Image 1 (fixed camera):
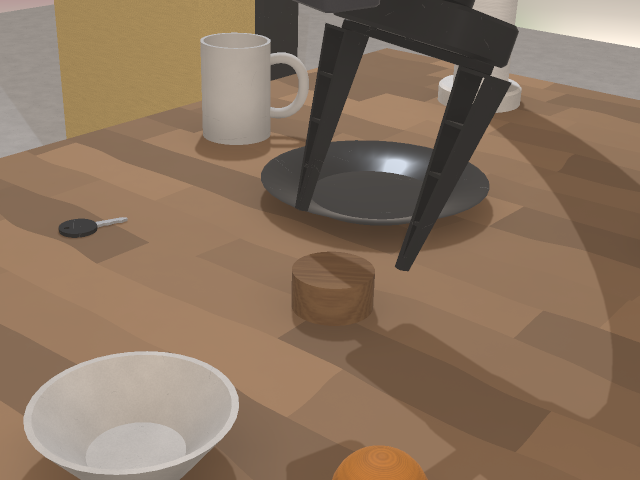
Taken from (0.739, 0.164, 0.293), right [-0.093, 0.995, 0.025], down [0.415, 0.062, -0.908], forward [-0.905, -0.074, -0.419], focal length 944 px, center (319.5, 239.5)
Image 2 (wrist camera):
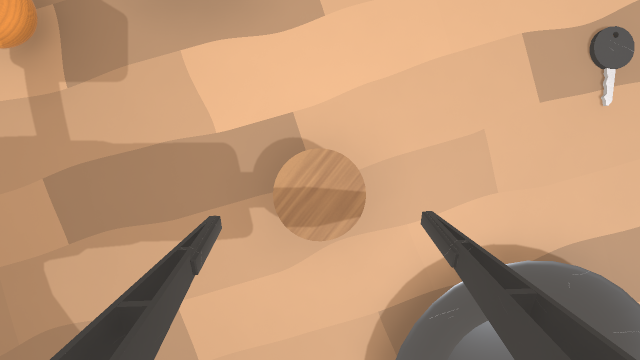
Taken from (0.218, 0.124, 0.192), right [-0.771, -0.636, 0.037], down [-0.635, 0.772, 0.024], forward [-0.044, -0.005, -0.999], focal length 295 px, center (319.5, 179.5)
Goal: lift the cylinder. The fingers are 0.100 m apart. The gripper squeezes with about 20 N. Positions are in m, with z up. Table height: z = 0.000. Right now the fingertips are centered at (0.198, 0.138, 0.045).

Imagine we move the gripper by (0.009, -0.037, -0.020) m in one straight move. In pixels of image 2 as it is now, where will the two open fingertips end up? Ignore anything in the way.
(262, 155) and (437, 152)

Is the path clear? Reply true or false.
true
